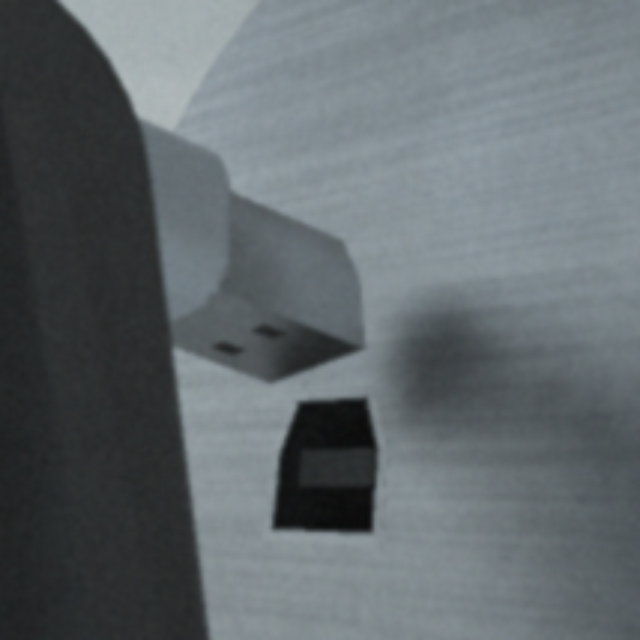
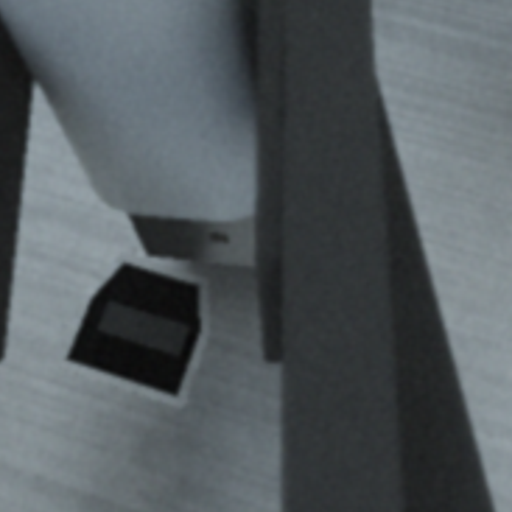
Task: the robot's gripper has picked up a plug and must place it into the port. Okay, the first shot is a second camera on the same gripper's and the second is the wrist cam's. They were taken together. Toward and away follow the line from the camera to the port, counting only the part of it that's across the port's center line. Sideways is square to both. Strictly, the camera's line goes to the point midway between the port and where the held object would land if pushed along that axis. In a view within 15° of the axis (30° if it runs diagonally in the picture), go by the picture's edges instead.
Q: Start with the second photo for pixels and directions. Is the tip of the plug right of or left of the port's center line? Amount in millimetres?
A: 7.7 mm right

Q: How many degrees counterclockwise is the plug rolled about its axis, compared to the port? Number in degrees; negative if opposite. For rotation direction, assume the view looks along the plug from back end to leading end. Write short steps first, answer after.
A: Across its leading end, its midline runs from (156, 209) to (266, 218)
Matched to the port, that would run from (159, 198) to (263, 229)
So it's rolled about 12° counterclockwise
Answer: 12

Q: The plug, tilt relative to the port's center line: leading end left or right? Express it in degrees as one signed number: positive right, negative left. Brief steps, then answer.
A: Leading end at (211, 213)
30 mm back along its center line: (142, 13)
If it were straight, that would be at (142, 13)
The difference has a component of 0.0 px right
At about 18.85 px/mm, that's 0.0 / 18.85 = 0.0 mm
Its back end leans asin(0.0 / 30) = 0° that way
Answer: 0

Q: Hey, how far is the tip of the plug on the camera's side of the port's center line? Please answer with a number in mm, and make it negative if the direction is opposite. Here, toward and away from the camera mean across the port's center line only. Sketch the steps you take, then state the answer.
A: The second photo: leading end at (211, 213), port at (141, 325)
The first photo: leading end at (316, 310), port at (326, 464)
Let g be the gap along the axis, d the offset away from the second photo's camera, and s the offset to the right in the second photo
s ≈ 7.7 mm
In the second photo it looks 4.1 mm out along the axis: 0.33 g + 0.94 d - 0.11 s = 4.1
In the first photo it looks 2.8 mm out along the axis: 0.74 g + 0.57 d - 0.36 s = 2.8
Solving: g = 4.8 mm, d = 3.6 mm
Answer: -3.6
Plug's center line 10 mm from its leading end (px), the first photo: (191, 259)
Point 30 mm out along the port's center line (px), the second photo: (50, 164)
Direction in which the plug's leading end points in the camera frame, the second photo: [0.07, 0.53, 0.84]
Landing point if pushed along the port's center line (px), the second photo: (219, 237)
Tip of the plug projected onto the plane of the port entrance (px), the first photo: (374, 334)
